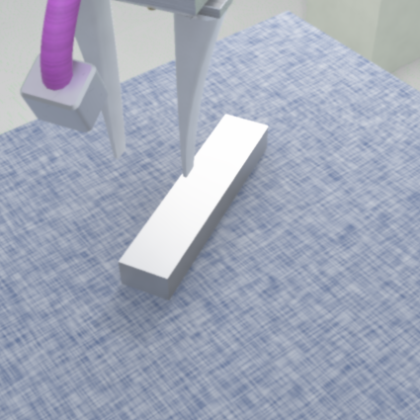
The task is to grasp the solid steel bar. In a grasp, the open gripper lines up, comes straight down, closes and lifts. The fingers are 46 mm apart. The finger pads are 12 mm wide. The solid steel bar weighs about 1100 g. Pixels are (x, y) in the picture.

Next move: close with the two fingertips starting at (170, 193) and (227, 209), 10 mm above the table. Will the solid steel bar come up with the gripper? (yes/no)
yes
